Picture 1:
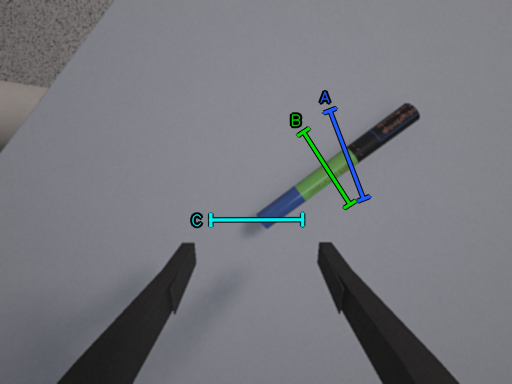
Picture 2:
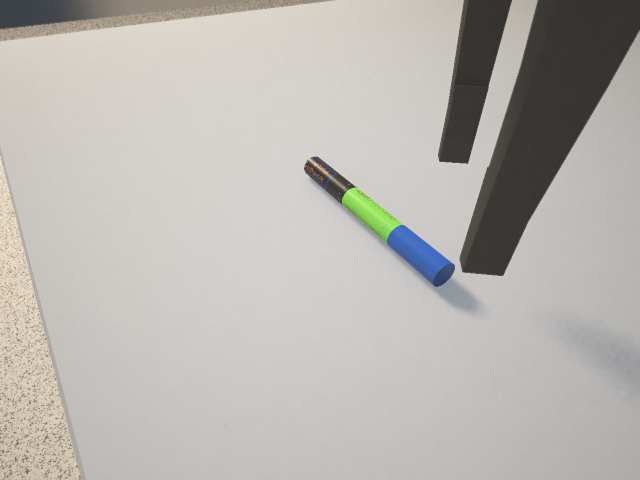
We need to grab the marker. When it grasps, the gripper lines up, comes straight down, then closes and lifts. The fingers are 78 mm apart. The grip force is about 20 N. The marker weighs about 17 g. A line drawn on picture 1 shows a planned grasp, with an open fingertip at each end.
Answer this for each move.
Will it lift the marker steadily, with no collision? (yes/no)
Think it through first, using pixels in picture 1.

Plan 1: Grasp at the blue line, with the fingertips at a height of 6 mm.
Open fingertips: (330, 110) and (363, 198)
Way in: clear.
The fingers overlap it by 10 mm from their tips.
Width at the pads: 19 mm
Once gripped, the pads press on it head-on.
Weight: about 17 g
Center of mass: (330, 170), 17 mm horizontally from the middle of where it's gripped
The pads can hold that.
Answer: yes
